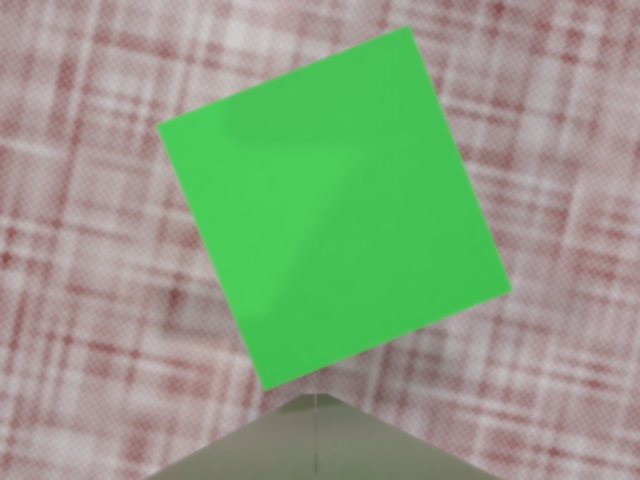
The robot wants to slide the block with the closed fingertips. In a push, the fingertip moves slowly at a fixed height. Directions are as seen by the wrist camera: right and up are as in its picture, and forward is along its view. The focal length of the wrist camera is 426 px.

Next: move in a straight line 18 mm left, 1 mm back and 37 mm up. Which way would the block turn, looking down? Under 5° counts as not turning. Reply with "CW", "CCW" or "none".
CW

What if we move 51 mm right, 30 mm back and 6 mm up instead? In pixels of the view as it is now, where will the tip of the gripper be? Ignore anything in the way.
(560, 453)

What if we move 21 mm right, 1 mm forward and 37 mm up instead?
(391, 287)
